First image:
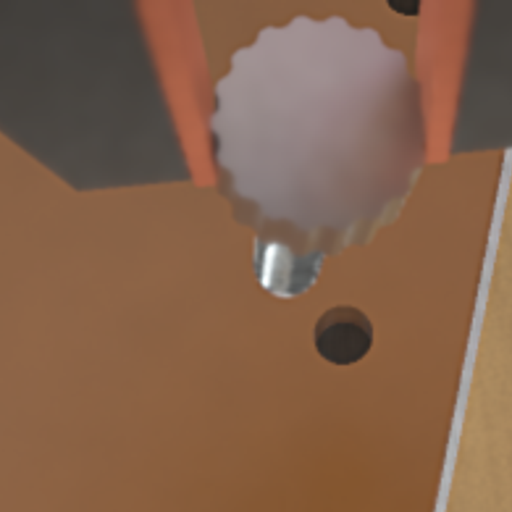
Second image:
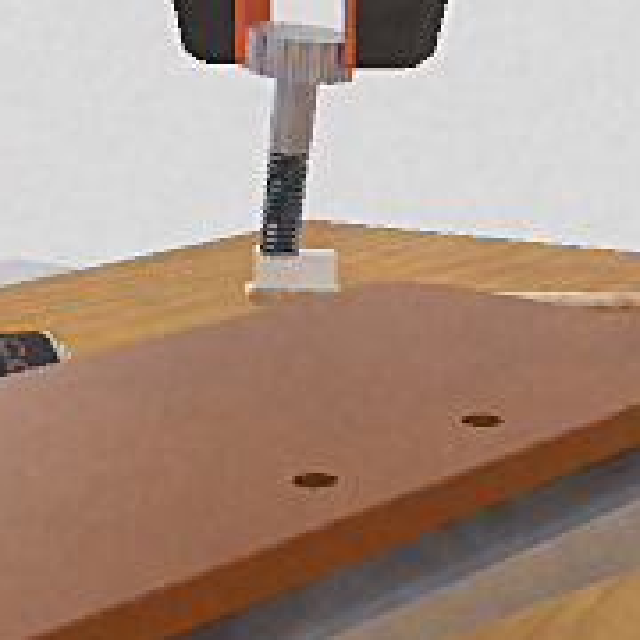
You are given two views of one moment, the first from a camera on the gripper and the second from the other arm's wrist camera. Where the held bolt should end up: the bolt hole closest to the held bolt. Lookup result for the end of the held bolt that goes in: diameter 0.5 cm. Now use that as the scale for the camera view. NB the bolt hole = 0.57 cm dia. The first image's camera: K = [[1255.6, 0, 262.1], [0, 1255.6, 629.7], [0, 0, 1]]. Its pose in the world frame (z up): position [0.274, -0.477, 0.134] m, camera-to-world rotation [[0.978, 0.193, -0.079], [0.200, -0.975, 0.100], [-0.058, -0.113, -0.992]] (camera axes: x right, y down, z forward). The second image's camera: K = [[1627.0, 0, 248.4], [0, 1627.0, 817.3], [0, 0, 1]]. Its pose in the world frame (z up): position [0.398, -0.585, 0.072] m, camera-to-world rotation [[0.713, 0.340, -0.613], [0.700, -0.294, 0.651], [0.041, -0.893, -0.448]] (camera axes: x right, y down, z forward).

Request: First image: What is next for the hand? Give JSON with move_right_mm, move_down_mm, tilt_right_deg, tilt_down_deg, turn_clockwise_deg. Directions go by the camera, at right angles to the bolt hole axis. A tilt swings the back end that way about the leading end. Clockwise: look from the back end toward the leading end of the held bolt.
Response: {"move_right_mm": 3.9, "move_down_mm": -1.9, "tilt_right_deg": -8, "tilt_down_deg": 1, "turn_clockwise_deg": 0}
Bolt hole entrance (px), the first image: (343, 335)
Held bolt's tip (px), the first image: (286, 264)
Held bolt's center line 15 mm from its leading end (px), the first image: (306, 183)
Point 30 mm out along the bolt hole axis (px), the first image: (338, 222)
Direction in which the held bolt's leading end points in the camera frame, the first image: [-0.06, 0.04, 1.00]
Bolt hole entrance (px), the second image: (314, 480)
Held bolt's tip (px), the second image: (277, 252)
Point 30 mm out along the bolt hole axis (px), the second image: (315, 225)
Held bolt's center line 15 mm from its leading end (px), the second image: (293, 114)
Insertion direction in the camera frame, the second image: [0.02, 0.86, 0.50]
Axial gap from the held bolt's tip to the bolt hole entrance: 27.0 mm
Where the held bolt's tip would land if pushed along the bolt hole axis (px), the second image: (279, 479)
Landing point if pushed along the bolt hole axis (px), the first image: (302, 356)
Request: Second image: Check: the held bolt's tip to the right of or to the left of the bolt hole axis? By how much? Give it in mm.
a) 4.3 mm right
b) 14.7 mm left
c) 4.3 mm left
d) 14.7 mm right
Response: c
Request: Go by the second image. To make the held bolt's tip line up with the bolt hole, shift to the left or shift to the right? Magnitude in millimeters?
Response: 4.3 mm right
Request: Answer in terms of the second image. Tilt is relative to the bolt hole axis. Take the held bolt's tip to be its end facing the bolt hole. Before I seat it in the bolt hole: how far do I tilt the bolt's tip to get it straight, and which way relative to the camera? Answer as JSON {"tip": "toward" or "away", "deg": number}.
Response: {"tip": "toward", "deg": 4}
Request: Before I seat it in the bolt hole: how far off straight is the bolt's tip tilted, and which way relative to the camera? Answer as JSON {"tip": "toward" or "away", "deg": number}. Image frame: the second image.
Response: {"tip": "away", "deg": 4}
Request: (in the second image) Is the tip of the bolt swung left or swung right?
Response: It's swung left.
